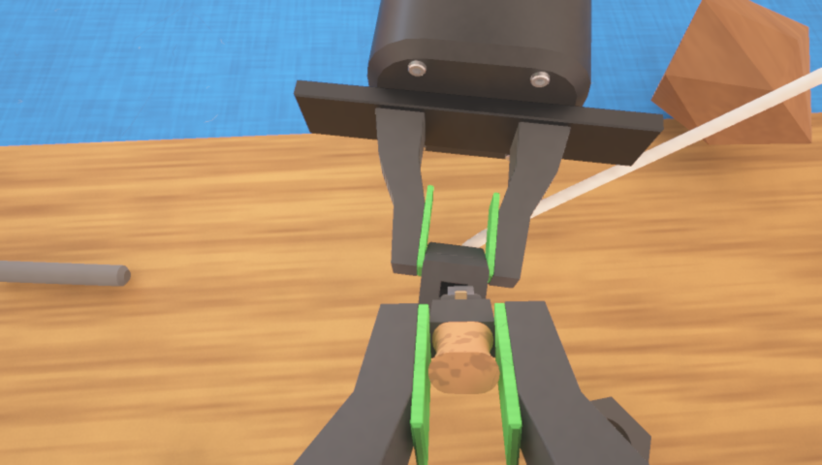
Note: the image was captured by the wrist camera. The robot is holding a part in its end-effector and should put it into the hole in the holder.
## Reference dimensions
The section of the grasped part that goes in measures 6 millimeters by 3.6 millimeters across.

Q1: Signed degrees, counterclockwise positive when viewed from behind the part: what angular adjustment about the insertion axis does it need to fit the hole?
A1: -8.9

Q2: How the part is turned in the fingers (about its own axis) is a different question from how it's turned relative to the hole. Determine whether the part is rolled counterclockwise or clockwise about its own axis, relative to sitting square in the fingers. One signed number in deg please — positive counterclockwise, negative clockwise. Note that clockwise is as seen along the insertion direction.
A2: 0.0

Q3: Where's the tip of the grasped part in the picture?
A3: x=460, y=289

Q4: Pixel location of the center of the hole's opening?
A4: x=452, y=291

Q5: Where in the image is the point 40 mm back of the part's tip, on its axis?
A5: x=463, y=362

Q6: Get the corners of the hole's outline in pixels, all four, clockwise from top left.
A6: x=440, y=281, x=467, y=284, x=464, y=301, x=439, y=297

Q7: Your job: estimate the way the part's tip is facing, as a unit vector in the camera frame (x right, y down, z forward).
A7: [0.10, -0.18, 0.98]

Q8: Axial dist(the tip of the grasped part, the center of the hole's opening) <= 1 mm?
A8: no

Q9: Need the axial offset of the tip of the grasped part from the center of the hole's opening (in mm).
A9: 6.3 mm

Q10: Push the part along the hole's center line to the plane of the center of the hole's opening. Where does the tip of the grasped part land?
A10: x=460, y=282

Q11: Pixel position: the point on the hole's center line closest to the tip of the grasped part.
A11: x=452, y=299

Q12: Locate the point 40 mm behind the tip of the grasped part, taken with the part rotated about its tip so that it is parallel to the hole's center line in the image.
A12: x=463, y=362

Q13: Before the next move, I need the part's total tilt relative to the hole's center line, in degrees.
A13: 0.0°
